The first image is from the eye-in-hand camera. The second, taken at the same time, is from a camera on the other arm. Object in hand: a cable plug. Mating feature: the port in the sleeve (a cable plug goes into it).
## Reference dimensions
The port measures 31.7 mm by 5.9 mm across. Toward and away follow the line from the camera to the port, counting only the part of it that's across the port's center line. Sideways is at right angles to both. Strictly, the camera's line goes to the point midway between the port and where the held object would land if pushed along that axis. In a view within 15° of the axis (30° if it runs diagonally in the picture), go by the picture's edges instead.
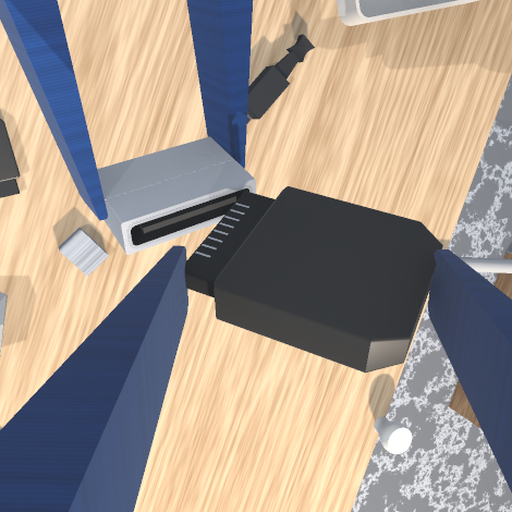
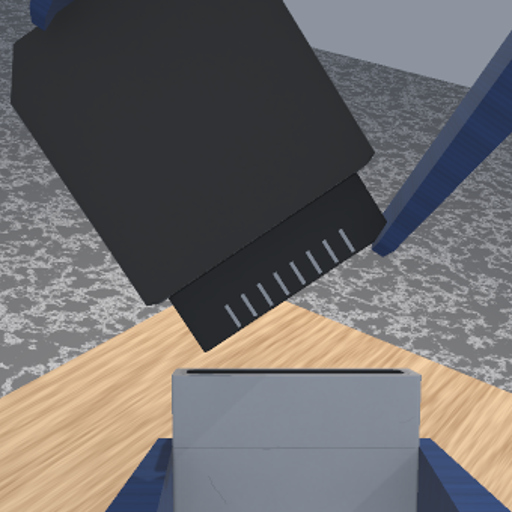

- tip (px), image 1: (215,235)
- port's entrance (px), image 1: (193,215)
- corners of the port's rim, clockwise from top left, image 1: (129,227), (249,186), (249,205), (132,247)
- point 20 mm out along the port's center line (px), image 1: (234,264)
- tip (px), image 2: (296,291)
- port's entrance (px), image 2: (294,371)
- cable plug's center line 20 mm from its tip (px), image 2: (218,170)
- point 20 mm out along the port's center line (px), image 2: (295,232)
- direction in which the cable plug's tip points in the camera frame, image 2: [0.55, 0.82, 0.13]
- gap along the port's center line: 11.6 mm
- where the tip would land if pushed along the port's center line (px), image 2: (295,373)
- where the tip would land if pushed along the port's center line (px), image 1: (192,208)
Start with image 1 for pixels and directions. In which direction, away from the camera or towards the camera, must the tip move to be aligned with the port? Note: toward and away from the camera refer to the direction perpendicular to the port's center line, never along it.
away
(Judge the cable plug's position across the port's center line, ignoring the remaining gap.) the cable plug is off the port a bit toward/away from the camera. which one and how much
toward, 2.0 mm
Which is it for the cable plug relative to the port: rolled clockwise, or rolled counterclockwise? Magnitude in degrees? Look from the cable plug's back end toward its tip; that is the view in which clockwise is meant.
1 degree counterclockwise
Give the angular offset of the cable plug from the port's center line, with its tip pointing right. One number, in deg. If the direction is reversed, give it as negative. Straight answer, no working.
-29
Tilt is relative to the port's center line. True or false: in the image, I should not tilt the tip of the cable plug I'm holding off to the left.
True
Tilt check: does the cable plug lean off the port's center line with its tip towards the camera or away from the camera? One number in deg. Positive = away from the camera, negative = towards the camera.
-17
